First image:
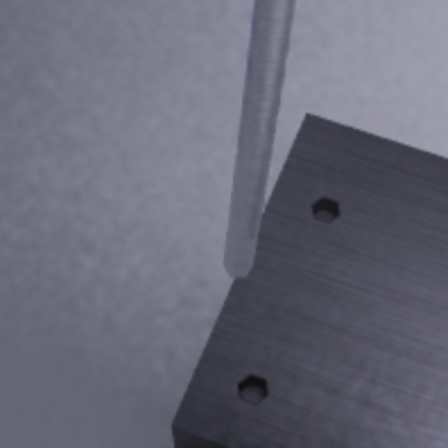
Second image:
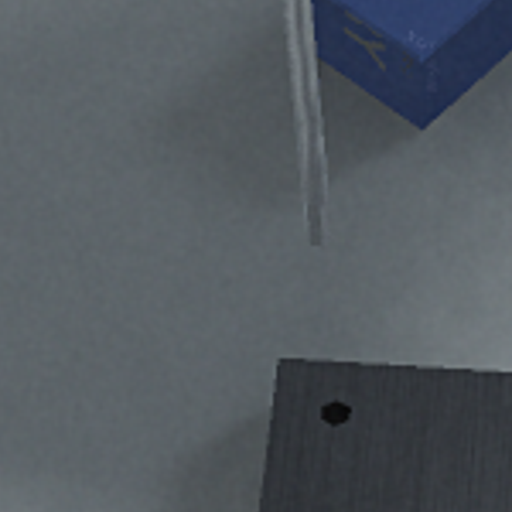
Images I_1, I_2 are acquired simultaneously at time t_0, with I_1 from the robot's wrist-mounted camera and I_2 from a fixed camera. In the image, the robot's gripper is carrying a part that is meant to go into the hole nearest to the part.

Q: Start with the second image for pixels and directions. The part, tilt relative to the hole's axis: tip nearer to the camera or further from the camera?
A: further

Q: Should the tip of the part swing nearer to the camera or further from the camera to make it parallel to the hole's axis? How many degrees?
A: 4.4° nearer

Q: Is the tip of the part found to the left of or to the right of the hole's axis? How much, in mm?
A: 0.8 mm left

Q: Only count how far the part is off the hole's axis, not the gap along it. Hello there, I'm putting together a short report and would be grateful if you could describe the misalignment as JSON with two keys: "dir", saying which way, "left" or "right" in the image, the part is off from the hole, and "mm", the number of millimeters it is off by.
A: {"dir": "left", "mm": 0.8}

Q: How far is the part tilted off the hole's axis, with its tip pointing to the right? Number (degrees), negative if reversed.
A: 1.1

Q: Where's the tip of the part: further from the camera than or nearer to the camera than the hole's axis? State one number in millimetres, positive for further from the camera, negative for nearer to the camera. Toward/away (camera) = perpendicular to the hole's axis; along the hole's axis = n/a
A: 1.4

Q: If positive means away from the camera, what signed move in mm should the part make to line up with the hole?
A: -1.4 mm

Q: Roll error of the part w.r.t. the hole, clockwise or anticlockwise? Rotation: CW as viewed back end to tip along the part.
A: anticlockwise

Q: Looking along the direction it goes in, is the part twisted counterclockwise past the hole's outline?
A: Yes.
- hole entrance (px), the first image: x=253, y=388
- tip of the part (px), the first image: x=237, y=266
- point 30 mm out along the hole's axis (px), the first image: x=252, y=295
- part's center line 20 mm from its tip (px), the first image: x=249, y=182
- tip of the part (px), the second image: x=319, y=237
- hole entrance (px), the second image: x=335, y=412
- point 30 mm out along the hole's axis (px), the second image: x=328, y=285
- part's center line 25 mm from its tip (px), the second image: x=309, y=131
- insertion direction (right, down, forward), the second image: [-0.04, 0.58, 0.81]
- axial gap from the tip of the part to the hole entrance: 38.8 mm
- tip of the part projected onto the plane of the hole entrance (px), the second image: x=329, y=403
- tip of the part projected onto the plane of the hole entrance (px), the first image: x=241, y=392
